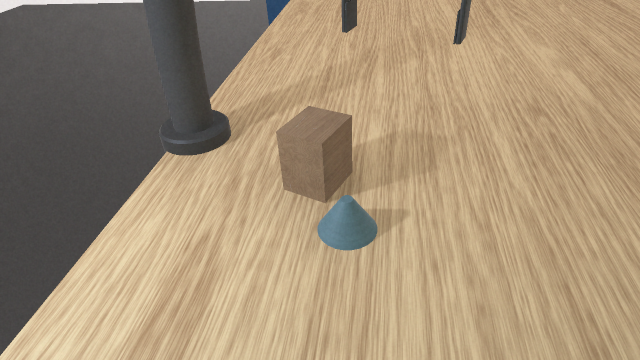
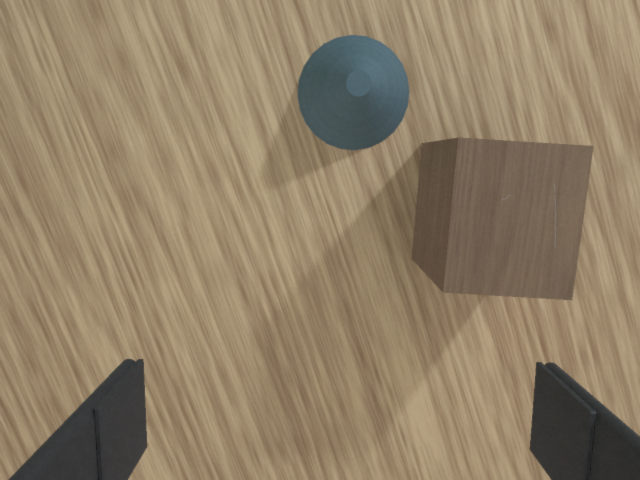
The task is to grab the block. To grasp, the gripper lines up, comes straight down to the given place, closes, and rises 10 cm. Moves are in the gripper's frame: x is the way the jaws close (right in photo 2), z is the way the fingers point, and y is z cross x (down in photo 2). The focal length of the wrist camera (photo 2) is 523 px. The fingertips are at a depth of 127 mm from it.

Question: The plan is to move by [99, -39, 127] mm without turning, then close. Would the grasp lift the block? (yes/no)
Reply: no

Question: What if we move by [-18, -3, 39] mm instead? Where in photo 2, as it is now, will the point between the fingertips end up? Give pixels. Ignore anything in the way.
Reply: [277, 337]

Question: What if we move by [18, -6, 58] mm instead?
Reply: [384, 313]
